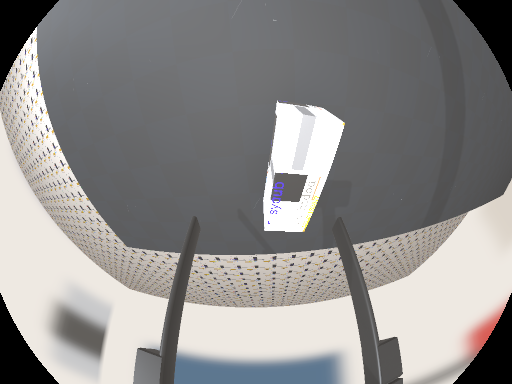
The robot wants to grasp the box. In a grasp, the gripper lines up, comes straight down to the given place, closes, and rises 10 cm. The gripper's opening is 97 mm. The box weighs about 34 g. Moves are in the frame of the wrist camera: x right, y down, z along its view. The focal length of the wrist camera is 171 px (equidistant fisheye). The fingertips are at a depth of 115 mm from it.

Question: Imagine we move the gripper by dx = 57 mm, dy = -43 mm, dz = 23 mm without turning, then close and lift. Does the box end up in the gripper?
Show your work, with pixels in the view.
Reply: Open fingertips: (277, 165) and (374, 171)
Their height above the table: 9 mm
Way in: a finger hits the box at (280, 179).
Answer: No

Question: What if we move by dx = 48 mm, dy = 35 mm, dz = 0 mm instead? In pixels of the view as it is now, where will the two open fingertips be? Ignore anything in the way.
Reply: (267, 269) and (377, 258)

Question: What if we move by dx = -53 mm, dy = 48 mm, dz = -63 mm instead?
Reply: (97, 309) and (265, 351)

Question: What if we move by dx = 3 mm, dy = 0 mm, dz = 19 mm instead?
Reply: (210, 218) and (328, 219)

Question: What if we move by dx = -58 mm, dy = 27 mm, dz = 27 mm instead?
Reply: (155, 242) and (254, 249)

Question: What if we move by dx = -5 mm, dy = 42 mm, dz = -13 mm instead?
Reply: (190, 283) and (329, 283)

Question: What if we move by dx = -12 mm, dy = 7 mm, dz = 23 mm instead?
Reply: (194, 225) and (308, 227)
